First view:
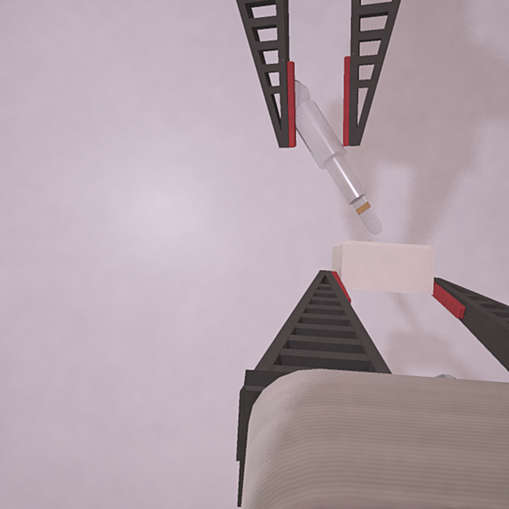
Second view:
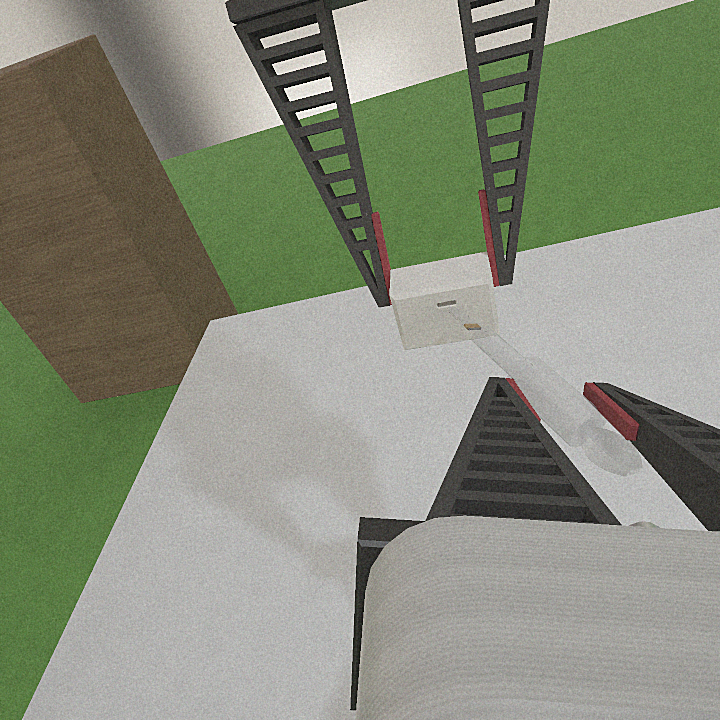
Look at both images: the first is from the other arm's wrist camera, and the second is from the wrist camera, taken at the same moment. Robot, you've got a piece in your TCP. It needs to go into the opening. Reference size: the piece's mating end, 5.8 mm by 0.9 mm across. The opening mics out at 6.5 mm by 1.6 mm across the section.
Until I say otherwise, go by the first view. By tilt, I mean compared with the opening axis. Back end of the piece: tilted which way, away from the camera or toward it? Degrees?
Away from the camera, 3.0°

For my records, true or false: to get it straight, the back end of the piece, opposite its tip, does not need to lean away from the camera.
True

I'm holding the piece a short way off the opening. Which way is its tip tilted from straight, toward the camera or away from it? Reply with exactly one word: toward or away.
toward

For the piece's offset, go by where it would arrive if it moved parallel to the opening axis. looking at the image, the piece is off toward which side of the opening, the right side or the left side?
the left side

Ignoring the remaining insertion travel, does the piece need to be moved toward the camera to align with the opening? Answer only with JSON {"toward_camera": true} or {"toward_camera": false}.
{"toward_camera": false}

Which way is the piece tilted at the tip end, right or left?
Right
